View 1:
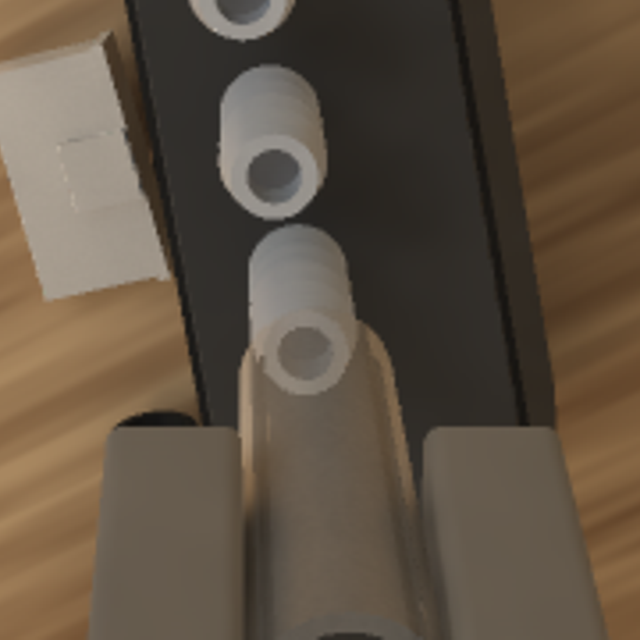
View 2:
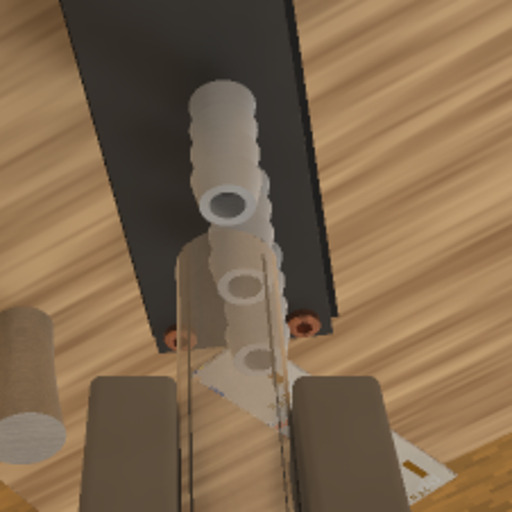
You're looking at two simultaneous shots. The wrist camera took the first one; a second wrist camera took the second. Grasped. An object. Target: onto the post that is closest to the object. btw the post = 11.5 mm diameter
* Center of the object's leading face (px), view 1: (316, 378)
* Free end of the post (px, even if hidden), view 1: (305, 353)
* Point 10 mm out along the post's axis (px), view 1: (309, 393)
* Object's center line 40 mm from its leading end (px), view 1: (339, 616)
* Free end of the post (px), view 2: (227, 205)
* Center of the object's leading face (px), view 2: (226, 265)
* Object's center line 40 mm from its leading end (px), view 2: (238, 504)
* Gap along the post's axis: 11 mm
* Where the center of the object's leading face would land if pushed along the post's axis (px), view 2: (223, 213)
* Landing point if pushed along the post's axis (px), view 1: (311, 336)
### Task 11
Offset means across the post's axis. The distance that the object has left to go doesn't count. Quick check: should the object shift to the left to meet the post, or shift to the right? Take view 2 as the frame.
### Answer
It should shift to the right.
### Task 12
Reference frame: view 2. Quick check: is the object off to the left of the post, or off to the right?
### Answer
It's off to the left.
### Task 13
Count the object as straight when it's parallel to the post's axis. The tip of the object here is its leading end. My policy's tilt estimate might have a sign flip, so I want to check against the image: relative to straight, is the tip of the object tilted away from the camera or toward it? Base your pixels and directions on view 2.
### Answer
The tip is tilted away from the camera.
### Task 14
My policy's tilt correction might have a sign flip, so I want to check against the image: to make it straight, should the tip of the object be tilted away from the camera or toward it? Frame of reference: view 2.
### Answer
The tip should be tilted toward the camera.
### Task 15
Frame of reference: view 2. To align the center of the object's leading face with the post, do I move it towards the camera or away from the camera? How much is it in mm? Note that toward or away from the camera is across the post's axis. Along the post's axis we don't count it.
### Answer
Towards, 2 mm
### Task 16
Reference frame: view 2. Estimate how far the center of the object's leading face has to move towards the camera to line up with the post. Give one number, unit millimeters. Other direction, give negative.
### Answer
2
